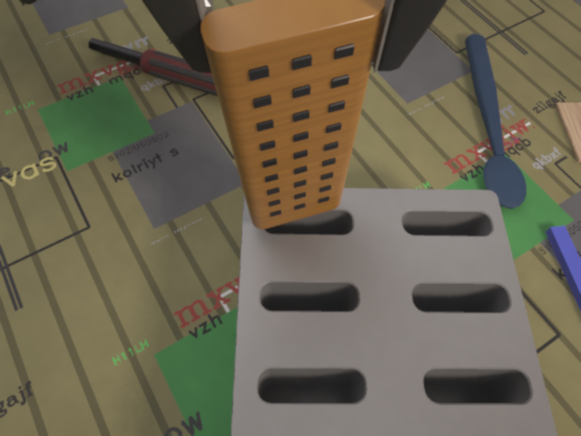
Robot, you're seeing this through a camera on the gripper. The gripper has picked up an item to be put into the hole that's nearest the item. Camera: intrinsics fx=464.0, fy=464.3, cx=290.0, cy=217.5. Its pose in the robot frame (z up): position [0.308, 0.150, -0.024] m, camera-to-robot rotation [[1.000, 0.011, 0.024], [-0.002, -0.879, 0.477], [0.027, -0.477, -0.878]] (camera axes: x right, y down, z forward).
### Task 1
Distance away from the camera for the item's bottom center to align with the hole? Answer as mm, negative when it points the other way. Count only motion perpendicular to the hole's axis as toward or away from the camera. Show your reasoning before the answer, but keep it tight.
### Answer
Bottom at (295, 207), hole at (307, 221)
Gap along the axis ≈ 10.0 mm
Pushed straight in, it lands at (294, 217)
Its miss has a component of 2.7 px further from the camera
Scale that way ≈ 1.76 px/mm
Offset = 2.7 / 1.76 = 1.5 mm
=> -1.5
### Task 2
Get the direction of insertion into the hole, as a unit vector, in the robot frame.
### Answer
[0.00, 0.00, -1.00]
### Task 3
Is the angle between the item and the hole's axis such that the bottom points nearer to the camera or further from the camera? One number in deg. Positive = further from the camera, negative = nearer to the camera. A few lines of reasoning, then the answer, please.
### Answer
If it were straight, the item would be seen about 30° from end-on
It's seen about 22° from end-on
Its top leans 30 - 22 = 8° nearer to the camera, so its bottom points further from the camera
=> 8
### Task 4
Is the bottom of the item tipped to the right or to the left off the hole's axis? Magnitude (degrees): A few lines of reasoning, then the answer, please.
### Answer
Bottom at (295, 207)
50 mm back along its center line: (295, 158)
If it were straight, that would be at (300, 143)
The difference has a component of 3.5 px to the left
At about 2.6 px/mm, that's 3.5 / 2.6 = 1.3 mm
Its top leans asin(1.3 / 50) = 1° that way, so its bottom points to the right
=> 1° right
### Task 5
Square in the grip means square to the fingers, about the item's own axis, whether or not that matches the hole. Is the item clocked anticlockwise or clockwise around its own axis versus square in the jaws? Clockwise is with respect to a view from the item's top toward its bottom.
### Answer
anticlockwise
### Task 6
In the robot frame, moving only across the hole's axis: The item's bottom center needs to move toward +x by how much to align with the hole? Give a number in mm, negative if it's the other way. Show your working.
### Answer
Move to the right ≈ 6.7 mm, along [0.99, -0.10, 0.00]
Move further from the camera ≈ -1.6 mm, along [0.10, 0.99, 0.00]
x: 6.7 × 0.99 + -1.6 × 0.1 = 6.5 mm
=> 6.5
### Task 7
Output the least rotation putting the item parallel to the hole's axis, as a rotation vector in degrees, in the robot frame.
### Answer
[-8, 2, 0]
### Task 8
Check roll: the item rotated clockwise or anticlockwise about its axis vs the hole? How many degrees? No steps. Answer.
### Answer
17° anticlockwise
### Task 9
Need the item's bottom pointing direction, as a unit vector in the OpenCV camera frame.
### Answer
[0.01, 0.35, 0.94]
